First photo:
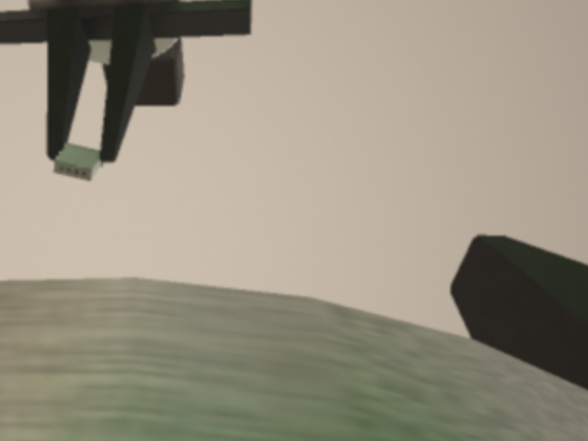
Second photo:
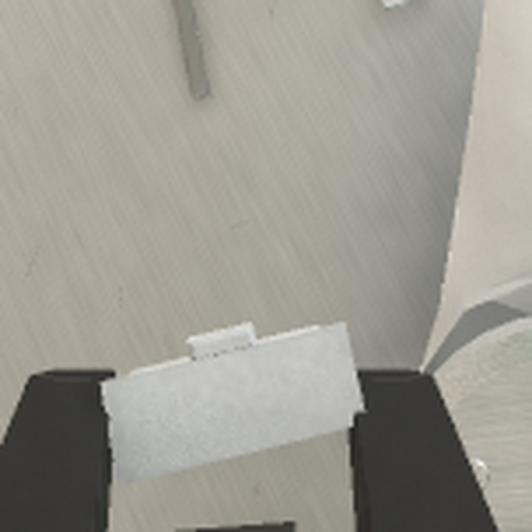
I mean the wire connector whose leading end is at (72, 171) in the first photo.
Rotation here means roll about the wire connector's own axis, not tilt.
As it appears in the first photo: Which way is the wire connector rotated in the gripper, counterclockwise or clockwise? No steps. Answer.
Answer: Clockwise

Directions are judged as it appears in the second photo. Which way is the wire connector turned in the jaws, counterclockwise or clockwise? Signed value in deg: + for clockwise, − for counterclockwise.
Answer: -13

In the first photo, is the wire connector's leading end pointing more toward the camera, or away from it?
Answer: Toward
